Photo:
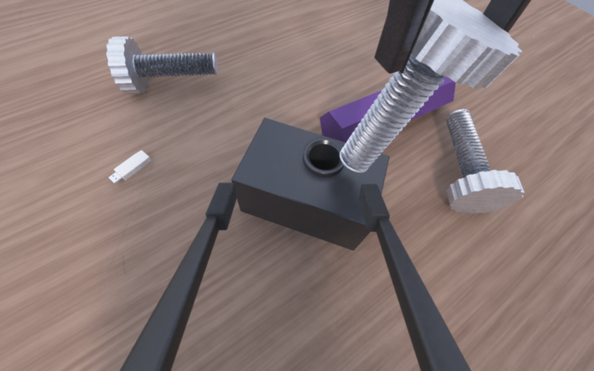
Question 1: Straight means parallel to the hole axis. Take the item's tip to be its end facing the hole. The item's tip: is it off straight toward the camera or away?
Toward, by 13°.
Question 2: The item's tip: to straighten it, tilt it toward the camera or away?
Away, by 13°.
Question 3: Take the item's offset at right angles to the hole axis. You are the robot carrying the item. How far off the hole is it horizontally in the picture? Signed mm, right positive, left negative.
+17.9 mm
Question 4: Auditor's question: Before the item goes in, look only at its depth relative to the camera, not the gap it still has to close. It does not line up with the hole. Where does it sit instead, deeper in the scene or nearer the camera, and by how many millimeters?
Nearer the camera, 6.3 mm
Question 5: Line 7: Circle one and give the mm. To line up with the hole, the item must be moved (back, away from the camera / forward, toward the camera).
Back, away from the camera, 6.3 mm
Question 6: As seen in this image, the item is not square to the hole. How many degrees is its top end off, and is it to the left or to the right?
12 degrees, to the right
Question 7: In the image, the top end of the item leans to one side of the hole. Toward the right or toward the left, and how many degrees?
Toward the right, 12°
